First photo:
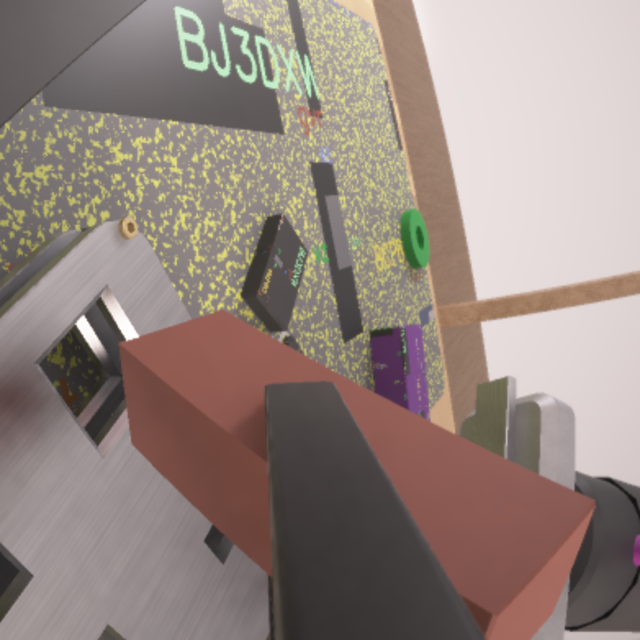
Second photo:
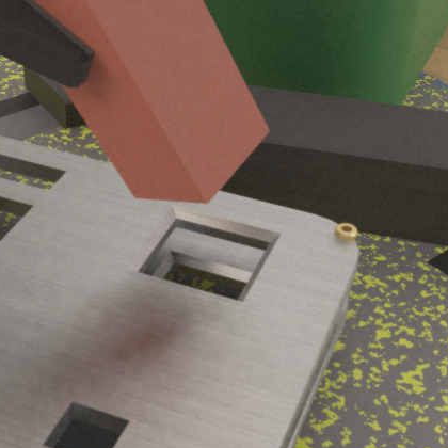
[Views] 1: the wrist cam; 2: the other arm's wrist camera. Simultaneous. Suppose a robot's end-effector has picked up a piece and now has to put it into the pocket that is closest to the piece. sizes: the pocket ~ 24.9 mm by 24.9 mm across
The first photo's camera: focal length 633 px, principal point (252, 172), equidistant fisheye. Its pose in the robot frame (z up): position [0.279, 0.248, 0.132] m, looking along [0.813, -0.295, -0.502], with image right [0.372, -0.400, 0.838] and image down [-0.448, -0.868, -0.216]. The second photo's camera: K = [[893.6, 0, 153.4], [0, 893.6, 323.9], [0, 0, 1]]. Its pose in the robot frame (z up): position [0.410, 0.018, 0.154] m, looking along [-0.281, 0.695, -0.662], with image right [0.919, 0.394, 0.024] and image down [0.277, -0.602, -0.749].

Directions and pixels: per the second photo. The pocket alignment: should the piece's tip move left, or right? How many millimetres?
2.2 mm right

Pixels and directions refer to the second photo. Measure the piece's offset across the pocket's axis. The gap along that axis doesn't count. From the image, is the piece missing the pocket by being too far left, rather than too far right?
Yes

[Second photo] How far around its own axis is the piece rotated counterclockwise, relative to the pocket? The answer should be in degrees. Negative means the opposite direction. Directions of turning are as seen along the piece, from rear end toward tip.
-19

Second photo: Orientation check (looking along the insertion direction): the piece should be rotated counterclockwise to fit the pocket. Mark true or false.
True

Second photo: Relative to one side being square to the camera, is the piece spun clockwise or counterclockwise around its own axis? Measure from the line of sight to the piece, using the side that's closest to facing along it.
Counterclockwise

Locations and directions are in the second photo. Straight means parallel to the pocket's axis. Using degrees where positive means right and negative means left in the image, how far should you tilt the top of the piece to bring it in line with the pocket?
30°

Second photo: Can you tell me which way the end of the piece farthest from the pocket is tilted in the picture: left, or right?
Left

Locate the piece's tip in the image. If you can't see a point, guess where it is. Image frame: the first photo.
(175, 376)

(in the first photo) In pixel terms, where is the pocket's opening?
(104, 371)

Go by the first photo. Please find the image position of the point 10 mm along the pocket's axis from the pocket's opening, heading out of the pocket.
(136, 370)

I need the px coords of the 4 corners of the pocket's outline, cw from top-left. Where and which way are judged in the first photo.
(106, 295), (155, 375), (103, 447), (44, 364)

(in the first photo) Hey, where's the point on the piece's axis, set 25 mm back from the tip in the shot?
(251, 434)

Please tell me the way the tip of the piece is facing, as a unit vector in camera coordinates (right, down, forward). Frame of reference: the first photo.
[-0.61, -0.17, 0.77]

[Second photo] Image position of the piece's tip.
(201, 166)

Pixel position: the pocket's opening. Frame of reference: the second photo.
(205, 250)

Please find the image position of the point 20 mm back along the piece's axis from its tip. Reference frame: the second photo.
(158, 93)

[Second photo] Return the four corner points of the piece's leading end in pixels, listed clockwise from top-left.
(196, 134), (267, 133), (207, 203), (138, 198)

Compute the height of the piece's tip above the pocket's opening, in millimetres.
22.5

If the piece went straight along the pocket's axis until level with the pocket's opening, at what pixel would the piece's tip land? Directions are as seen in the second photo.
(196, 248)

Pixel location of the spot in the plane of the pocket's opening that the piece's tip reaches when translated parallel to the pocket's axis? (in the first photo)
(99, 378)
